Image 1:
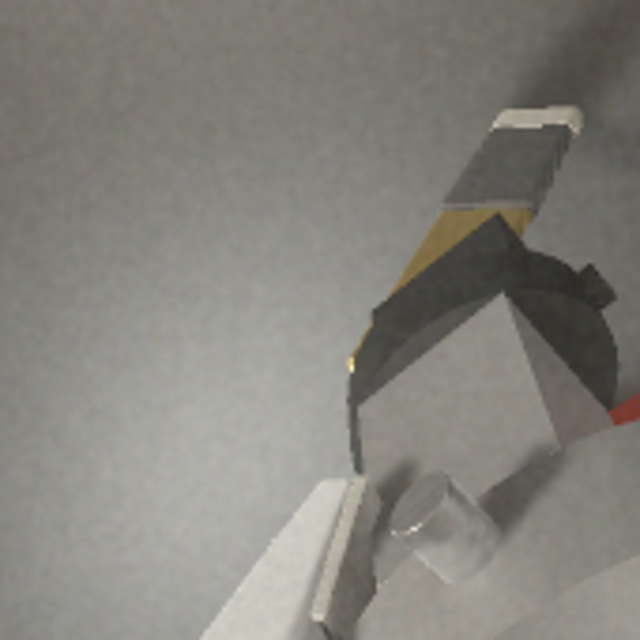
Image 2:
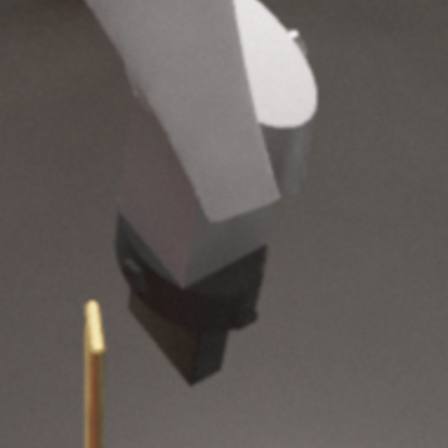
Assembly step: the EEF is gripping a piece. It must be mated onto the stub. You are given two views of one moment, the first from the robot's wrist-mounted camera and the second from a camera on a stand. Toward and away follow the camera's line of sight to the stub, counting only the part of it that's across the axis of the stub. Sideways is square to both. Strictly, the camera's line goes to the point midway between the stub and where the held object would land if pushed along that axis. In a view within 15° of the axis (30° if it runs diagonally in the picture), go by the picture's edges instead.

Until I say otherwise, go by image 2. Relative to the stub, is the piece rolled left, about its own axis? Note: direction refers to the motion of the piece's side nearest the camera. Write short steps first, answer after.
Across its leading end, its midline runs from (157, 347) to (189, 330)
Matched to the stub, that would run from (154, 339) to (193, 338)
So it's rolled about 30° right
Answer: No
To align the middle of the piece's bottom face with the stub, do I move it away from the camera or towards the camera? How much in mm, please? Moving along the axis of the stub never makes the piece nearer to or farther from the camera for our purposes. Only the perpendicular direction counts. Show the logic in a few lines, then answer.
Image 2: leading end at (173, 338), stub at (94, 324)
Image 1: leading end at (450, 282), stub at (401, 368)
Let g be the gap along the axis, d the offset away from image 2's camera, and s the offset to the right in image 2
s ≈ 15.7 mm
In image 2 it looks -2.6 mm out along the axis: 0.8 g + 0.6 d - 0.02 s = -2.6
In image 1 it looks 0.3 mm across the axis (right is positive): -0.88 d - 0.48 s = 0.3
Solving: g = 3.8 mm, d = -8.9 mm
Answer: Away, 8.9 mm
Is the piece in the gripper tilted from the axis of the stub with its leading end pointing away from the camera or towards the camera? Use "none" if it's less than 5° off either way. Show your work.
If it were straight, the piece would be seen about 52° from end-on
It's seen about 33° from end-on
Its tail end leans 52 - 33 = 19° towards the camera, so its leading end points away from the camera
Answer: Away
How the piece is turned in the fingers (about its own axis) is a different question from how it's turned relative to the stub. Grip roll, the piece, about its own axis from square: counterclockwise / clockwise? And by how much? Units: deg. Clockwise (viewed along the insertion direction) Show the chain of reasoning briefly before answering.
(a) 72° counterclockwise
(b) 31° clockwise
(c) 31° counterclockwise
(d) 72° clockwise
Across its leading end, its midline runs from (157, 347) to (189, 330)
Square in the fingers, that would run from (154, 339) to (193, 338)
So it's rolled about 31° counterclockwise
Answer: c
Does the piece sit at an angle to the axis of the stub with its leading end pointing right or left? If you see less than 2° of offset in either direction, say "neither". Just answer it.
Left
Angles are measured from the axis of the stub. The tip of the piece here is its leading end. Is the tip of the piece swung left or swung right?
It's swung left.
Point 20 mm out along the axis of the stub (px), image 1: (361, 444)
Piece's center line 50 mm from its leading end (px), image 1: (502, 472)
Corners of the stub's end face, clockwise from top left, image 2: (88, 302), (95, 302), (101, 348), (94, 348)
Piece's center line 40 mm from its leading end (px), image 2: (194, 216)
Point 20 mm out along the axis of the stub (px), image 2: (95, 242)
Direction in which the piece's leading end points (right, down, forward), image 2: [-0.07, 0.60, 0.80]
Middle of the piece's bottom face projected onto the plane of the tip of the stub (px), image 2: (173, 354)
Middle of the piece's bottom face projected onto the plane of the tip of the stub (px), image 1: (457, 270)
